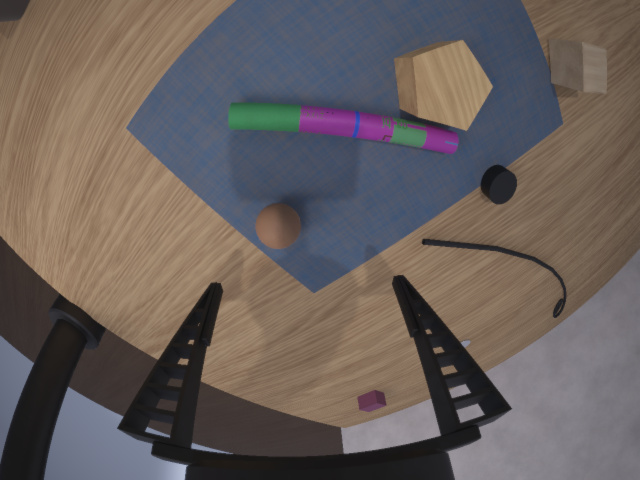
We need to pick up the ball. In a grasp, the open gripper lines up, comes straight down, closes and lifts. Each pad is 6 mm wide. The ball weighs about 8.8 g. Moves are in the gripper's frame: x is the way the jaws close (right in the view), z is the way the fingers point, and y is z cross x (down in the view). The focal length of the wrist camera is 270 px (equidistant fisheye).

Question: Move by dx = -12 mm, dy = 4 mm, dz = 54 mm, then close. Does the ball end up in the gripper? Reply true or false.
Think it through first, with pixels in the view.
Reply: Open fingertips: (223, 234) and (353, 229)
Their height above the table: 16 mm
Way in: clear.
The fingers overlap it by 15 mm from their tips.
Width at the pads: 29 mm
Once gripped, the pads press on it about 15° from head-on.
Weight: about 8.8 g
Center of mass: (278, 226), 4 mm horizontally from the middle of where it's gripped
The pads can hold that.
Answer: true
